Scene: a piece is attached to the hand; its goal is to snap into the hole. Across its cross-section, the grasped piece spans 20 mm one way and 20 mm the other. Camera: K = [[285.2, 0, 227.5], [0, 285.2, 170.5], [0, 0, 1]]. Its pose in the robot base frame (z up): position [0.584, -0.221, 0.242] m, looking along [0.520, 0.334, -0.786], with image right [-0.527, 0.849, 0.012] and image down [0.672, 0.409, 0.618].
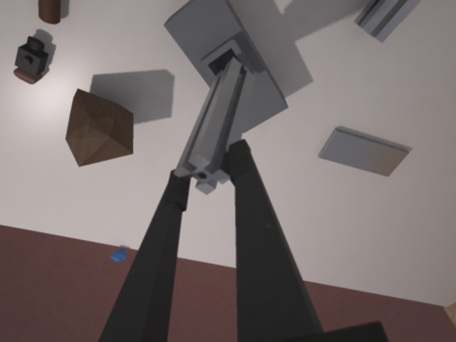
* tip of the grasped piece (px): [235, 76]
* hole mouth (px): [227, 68]
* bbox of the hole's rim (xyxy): [207, 47, 246, 87]
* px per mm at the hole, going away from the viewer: 1.4
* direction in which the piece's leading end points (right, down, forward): [0.18, -0.71, 0.68]
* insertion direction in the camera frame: [-0.01, -0.62, 0.79]
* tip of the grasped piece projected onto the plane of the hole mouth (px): [234, 70]
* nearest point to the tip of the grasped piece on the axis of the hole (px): [227, 75]
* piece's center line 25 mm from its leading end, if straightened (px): [236, 91]
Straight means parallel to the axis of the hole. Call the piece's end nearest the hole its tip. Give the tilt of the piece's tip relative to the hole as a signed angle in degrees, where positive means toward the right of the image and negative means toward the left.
+12°
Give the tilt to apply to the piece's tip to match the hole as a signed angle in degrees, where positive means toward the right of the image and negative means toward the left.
-12°
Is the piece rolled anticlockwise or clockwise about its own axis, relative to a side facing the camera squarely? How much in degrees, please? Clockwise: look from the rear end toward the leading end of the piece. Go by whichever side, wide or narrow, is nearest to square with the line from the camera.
24 degrees clockwise
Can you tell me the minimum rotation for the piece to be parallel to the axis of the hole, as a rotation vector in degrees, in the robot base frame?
[-5, -13, 0]
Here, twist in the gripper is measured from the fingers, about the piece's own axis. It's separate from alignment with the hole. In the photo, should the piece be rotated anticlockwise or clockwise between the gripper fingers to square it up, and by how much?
It should be rotated 23° clockwise between the fingers.
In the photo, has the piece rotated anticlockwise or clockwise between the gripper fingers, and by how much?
It has rotated 23° anticlockwise between the fingers.
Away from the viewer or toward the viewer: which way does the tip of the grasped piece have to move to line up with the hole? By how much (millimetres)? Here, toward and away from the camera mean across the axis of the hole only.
2 mm toward
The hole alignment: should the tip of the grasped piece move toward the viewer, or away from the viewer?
toward
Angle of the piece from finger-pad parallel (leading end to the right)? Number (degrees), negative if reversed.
14
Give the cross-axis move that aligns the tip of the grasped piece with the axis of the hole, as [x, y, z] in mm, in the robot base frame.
[1.6, -5.1, 0.0]
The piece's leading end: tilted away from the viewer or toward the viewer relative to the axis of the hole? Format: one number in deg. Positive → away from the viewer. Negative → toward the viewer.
-8
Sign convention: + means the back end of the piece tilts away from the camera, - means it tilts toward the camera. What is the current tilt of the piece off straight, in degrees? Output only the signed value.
+8
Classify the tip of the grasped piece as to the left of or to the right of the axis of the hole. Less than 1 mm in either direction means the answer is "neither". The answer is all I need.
right
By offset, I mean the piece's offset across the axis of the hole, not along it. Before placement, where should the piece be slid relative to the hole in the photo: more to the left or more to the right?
It should be slid more to the left.
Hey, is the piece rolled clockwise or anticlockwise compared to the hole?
anticlockwise
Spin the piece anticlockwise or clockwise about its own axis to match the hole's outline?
clockwise
